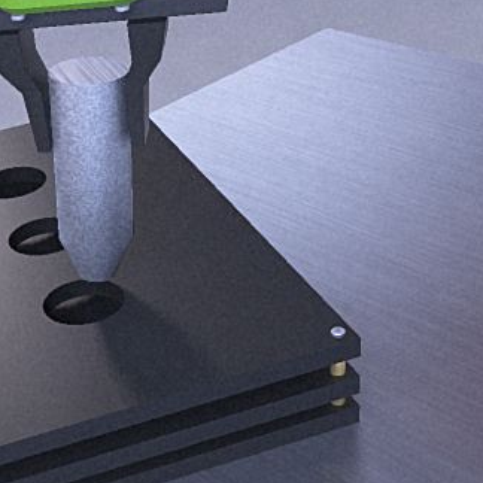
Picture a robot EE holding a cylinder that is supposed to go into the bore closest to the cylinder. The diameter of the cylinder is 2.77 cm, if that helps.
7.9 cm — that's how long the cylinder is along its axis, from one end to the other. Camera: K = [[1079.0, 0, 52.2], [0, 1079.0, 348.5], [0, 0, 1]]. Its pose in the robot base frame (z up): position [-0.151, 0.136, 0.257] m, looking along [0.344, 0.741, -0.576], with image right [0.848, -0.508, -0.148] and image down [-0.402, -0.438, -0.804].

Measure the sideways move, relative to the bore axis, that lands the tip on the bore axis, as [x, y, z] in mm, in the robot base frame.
[-11.2, -6.5, 0.0]

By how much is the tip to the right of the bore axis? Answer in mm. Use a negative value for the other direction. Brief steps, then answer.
Tip at (97, 273), bore at (83, 301)
Gap along the axis ≈ 4.5 mm
Pushed straight in, it lands at (99, 283)
Its miss has a component of 18.1 px to the right
Scale that way ≈ 2.64 px/mm
Offset = 18.1 / 2.64 = 6.9 mm
Answer: 6.9

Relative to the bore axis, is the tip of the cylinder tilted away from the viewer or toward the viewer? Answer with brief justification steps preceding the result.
If it were straight, the cylinder would be seen about 58° from end-on
It's seen about 60° from end-on
Its rear end leans 60 - 58 = 2° away from the viewer, so its tip points toward the viewer
Answer: toward

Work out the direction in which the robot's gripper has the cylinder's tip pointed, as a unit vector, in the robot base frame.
[-0.09, 0.01, -1.00]

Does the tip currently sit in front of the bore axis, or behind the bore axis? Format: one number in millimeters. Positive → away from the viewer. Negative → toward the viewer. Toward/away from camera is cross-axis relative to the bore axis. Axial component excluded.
11.0

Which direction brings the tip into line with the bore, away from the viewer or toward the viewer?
toward

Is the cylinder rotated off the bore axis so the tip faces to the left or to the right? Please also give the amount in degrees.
left, 5°

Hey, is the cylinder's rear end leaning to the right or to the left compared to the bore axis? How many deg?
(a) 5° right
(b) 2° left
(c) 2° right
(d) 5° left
a

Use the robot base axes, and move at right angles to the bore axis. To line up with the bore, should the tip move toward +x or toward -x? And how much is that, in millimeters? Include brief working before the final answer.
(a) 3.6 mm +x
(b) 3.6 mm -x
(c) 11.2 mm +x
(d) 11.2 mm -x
Move to the right ≈ -6.9 mm, along [0.88, -0.47, 0.00]
Move away from the viewer ≈ -11.0 mm, along [0.47, 0.88, 0.00]
x: -6.9 × 0.88 + -11.0 × 0.47 = -11.2 mm
Answer: d
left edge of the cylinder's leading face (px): (80, 274)
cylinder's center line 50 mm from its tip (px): (92, 150)
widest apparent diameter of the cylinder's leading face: 35 px
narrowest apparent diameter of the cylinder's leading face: 17 px
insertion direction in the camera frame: [0.15, 0.80, 0.58]
